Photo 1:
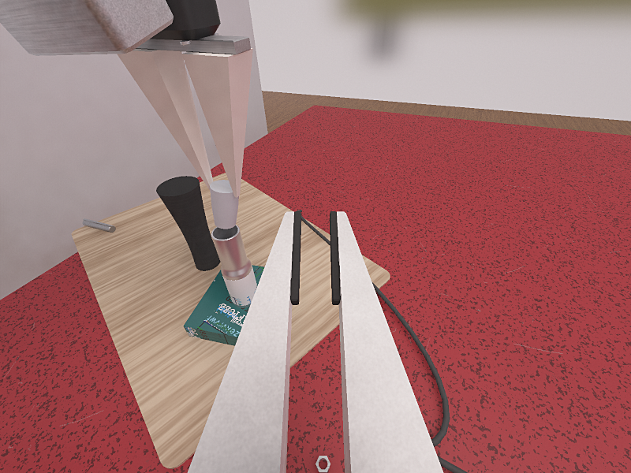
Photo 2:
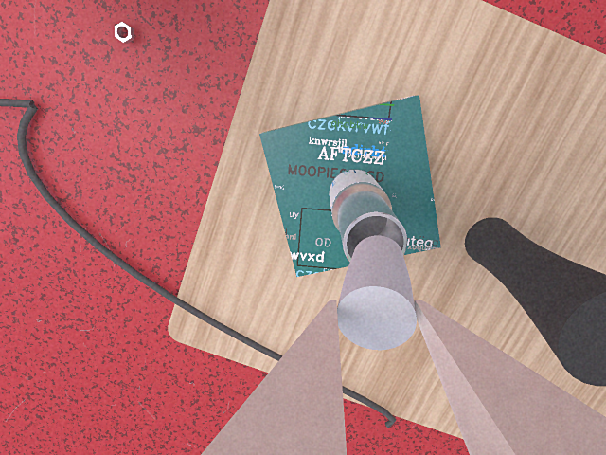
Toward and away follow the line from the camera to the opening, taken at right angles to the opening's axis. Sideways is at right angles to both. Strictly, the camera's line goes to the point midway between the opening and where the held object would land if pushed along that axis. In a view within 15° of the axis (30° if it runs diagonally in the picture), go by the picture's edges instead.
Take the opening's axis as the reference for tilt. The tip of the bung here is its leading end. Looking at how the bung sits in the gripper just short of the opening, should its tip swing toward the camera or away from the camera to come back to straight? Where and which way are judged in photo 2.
Its tip should swing 4° away from the camera.
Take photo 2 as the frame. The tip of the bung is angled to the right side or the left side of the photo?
It is angled to the right side.
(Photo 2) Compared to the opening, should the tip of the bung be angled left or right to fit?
Left.
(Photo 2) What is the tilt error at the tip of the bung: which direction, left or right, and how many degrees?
Right, 12°
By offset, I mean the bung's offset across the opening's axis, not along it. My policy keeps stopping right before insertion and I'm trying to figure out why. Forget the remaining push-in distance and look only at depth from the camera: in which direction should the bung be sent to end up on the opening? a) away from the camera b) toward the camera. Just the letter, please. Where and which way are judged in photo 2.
b
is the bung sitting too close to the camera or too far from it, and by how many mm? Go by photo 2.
too far from the camera, 2.7 mm
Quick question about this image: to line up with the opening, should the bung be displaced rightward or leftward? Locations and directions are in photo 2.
It should be displaced rightward.
